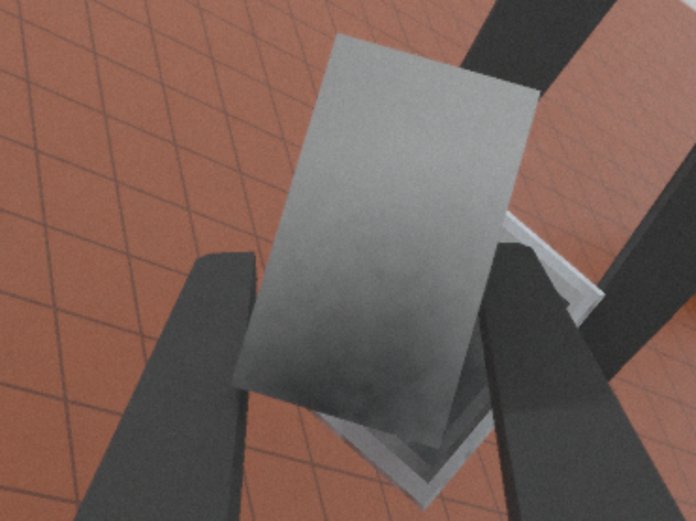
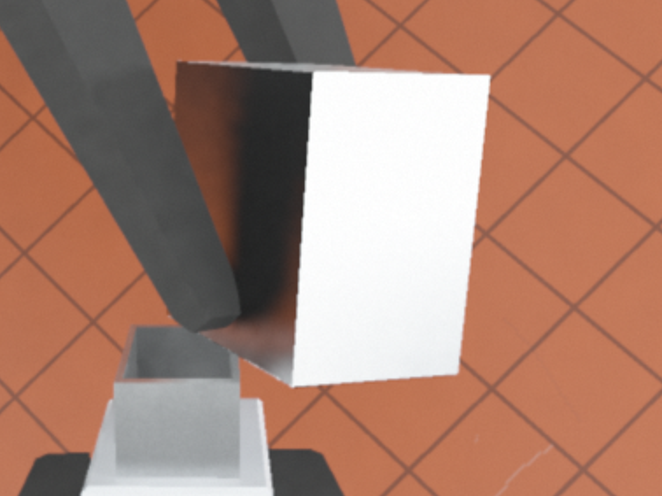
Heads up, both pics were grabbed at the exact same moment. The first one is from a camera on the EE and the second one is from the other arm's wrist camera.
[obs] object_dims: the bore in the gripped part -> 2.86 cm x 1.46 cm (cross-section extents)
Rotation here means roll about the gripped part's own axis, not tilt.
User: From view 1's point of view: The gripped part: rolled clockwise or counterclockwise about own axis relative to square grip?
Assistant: clockwise
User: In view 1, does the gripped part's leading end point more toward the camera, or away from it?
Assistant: away
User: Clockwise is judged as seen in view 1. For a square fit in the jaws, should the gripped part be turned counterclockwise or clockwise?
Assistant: counterclockwise
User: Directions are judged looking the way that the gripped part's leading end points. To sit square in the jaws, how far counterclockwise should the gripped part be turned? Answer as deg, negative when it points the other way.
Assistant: 18.5
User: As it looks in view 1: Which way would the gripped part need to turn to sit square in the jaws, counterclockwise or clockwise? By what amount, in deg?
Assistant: 18.5 degrees counterclockwise
